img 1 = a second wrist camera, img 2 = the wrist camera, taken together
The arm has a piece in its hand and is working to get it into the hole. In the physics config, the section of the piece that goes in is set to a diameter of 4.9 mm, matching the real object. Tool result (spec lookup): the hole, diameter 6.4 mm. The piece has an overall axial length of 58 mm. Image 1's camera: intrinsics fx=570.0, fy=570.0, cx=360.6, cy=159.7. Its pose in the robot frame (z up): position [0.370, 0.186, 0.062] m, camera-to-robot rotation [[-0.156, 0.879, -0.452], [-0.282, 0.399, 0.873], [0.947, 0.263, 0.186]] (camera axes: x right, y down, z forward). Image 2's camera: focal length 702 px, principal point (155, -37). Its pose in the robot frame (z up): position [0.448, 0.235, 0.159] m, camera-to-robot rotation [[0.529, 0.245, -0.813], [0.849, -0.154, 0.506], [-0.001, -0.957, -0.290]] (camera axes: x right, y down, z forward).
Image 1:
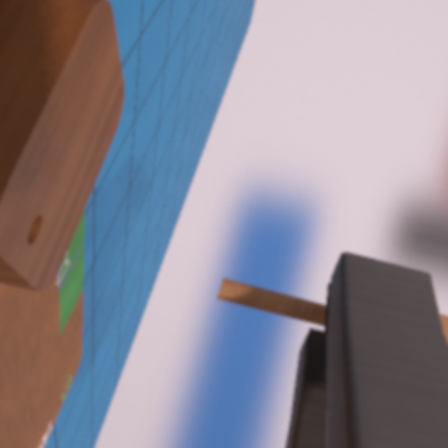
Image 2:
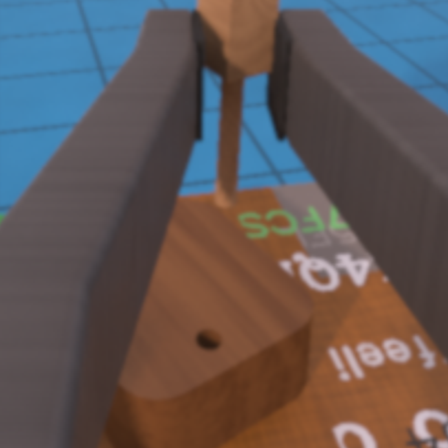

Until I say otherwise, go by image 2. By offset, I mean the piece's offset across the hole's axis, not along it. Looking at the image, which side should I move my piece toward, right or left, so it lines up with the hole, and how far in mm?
Left, 2.9 mm
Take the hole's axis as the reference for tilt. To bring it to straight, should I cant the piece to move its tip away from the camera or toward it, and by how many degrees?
Tip toward the camera, 2°
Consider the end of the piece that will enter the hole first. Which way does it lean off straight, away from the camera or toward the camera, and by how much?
Away from the camera, 2°
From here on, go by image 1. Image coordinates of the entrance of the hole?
(35, 230)
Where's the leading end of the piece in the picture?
(219, 288)
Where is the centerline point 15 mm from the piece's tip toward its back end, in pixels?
(283, 304)
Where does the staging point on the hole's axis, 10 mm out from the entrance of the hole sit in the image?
(83, 241)
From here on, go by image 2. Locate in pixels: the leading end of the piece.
(225, 200)
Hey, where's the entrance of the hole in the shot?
(208, 339)
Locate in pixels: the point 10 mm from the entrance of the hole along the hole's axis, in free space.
(209, 305)
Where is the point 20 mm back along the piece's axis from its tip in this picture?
(230, 122)
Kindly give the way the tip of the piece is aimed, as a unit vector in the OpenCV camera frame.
[-0.02, 0.95, 0.32]
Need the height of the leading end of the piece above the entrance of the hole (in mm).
40.7
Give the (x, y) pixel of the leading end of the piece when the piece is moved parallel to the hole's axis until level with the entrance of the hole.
(220, 346)
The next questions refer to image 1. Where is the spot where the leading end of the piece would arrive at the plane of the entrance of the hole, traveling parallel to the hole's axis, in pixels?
(30, 245)
